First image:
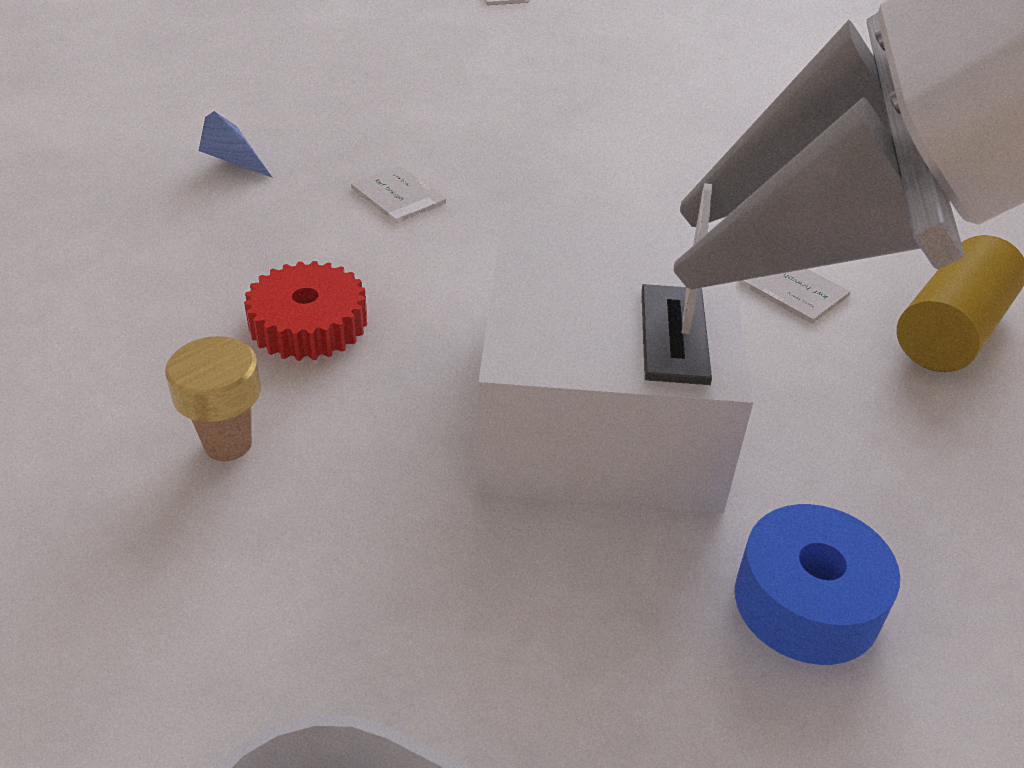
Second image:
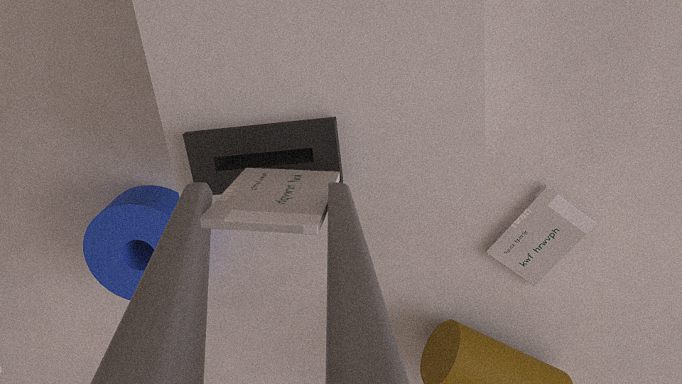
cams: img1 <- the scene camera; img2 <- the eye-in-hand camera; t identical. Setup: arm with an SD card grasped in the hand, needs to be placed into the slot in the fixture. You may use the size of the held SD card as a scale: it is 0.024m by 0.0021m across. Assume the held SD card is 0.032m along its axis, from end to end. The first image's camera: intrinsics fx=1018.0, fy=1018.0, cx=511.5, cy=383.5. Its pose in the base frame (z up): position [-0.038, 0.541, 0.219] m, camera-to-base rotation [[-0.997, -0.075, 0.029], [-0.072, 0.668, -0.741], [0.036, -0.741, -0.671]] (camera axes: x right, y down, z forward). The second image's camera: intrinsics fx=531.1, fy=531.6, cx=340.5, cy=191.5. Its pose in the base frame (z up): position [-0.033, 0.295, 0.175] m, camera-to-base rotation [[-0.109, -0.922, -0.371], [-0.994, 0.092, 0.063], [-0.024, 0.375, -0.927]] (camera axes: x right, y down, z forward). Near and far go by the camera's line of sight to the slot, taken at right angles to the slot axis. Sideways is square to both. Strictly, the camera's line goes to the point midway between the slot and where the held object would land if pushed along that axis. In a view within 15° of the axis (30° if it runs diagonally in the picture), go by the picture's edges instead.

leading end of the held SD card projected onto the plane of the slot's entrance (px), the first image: [686, 312]
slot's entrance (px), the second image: [263, 159]
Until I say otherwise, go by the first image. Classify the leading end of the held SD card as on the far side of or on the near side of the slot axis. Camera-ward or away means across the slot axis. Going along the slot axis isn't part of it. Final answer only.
far side
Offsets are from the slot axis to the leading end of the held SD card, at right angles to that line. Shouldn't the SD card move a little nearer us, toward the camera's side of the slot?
Yes
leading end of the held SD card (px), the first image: [688, 303]
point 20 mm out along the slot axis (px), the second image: [249, 188]
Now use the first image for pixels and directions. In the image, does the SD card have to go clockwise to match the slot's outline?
No.
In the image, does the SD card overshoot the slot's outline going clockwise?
Yes.
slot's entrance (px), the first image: [675, 327]
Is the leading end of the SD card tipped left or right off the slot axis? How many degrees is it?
0 deg
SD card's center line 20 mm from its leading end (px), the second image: [273, 203]
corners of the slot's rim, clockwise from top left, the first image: [666, 298], [680, 299], [685, 359], [670, 357]
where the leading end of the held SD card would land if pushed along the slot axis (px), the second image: [293, 169]
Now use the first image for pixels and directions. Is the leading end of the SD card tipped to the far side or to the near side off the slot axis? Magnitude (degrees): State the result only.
6 deg to the far side
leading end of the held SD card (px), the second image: [292, 173]
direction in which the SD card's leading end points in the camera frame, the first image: [-0.01, 0.67, 0.74]
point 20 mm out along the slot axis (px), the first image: [686, 268]
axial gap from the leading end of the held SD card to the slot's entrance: 3 mm
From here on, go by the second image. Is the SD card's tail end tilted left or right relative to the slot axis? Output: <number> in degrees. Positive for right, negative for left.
-6
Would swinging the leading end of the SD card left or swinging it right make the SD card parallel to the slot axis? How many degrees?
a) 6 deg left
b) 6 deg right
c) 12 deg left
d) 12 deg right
a
